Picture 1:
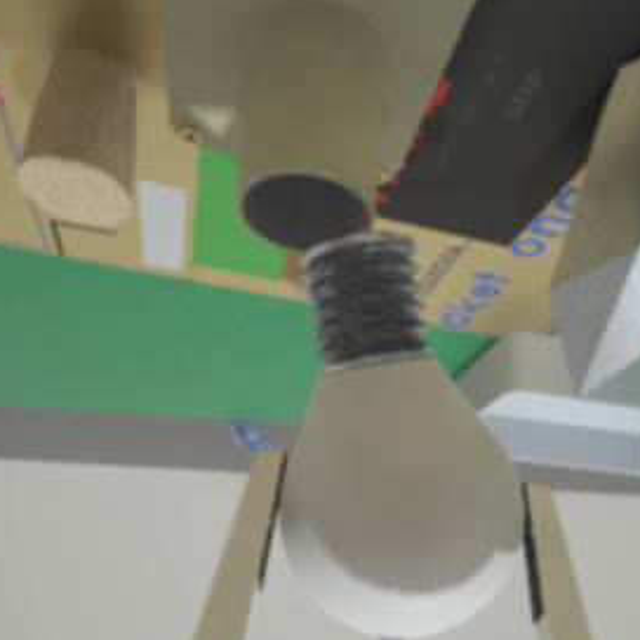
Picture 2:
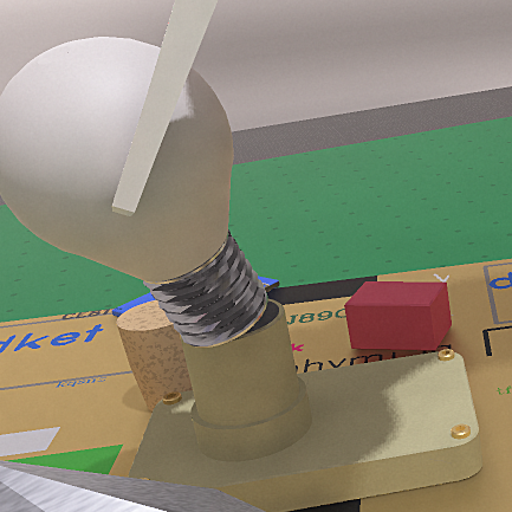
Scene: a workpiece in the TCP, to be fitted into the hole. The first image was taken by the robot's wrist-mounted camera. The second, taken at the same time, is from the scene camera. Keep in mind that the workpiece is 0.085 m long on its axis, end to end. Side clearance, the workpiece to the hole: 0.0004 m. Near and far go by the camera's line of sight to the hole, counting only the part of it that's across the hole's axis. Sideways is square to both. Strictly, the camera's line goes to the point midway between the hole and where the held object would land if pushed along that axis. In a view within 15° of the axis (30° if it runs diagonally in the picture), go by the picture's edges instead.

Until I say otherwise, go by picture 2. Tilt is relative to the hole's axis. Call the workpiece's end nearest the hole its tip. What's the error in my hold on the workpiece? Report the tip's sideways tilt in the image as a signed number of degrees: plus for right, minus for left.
17°
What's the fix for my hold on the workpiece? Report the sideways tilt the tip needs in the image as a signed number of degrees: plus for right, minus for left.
-17°
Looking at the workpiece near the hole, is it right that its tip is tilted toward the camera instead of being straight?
No
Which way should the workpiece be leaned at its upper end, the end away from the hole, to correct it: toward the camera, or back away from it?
Back away from it
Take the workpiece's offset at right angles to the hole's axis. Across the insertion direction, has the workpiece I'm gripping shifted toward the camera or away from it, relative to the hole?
It has shifted toward the camera.
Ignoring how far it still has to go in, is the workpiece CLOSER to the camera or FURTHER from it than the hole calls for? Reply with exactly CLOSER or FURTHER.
CLOSER
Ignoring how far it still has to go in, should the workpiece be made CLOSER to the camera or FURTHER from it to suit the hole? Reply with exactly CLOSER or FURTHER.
FURTHER
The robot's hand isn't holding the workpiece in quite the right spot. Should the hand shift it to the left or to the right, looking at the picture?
It should shift it to the right.
